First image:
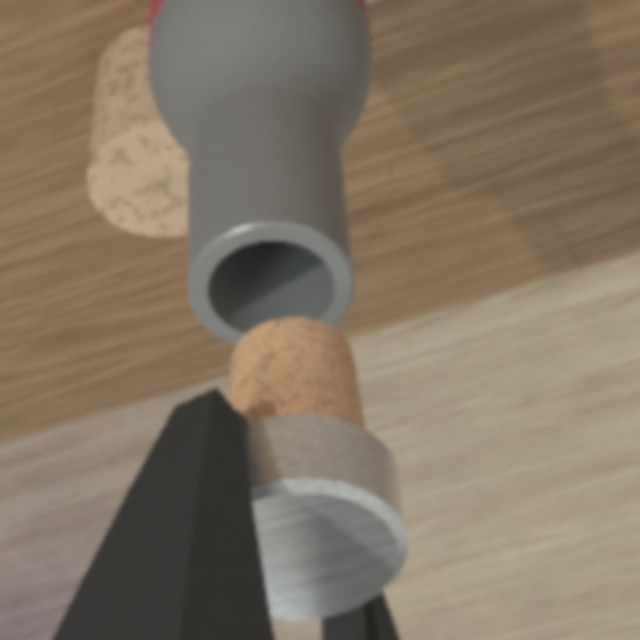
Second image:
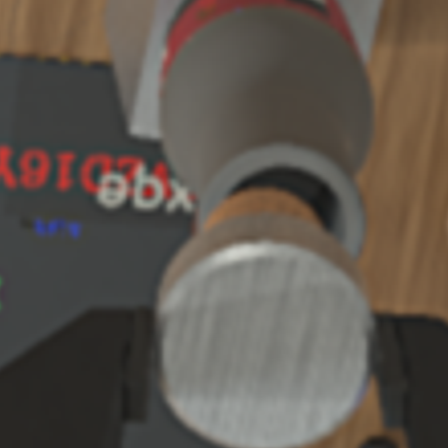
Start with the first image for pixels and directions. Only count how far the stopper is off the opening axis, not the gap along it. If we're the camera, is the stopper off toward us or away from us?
toward us
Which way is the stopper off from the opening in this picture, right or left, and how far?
Right, 2.0 mm
